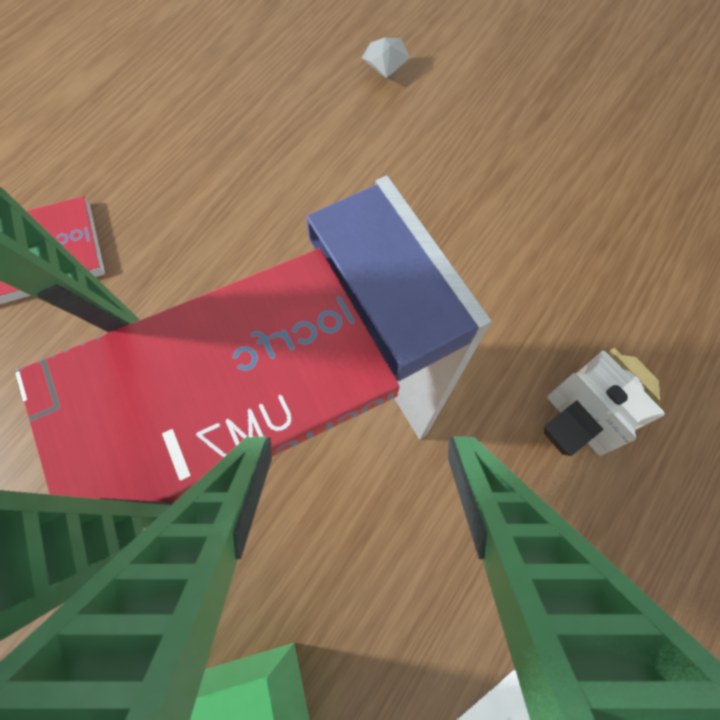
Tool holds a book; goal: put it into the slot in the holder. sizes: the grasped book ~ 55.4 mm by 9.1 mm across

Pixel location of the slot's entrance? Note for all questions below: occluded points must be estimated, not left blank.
(350, 297)
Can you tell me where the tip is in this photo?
(357, 319)
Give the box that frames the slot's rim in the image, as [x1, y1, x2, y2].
[309, 223, 397, 375]
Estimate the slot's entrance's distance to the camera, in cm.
17.2 cm
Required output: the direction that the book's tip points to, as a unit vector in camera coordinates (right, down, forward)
[0.89, -0.41, 0.21]
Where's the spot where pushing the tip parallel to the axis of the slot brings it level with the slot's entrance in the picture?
(360, 317)
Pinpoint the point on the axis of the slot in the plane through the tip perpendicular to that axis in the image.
(347, 299)
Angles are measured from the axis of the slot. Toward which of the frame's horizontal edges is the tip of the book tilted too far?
Toward the bottom edge
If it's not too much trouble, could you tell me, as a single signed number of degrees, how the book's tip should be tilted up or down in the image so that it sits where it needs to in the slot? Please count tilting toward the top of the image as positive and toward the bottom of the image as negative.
+3°
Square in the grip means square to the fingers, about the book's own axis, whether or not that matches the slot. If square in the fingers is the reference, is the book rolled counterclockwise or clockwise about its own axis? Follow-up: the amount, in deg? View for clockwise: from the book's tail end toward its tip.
Counterclockwise, 2°
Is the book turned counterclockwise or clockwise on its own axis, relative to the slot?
Counterclockwise
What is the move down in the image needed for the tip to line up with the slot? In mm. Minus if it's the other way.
-7.1
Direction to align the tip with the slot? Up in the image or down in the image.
Up
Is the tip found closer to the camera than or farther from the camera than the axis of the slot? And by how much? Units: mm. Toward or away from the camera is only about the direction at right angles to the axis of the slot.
Closer, 0.3 mm
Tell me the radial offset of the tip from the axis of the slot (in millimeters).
7.1 mm
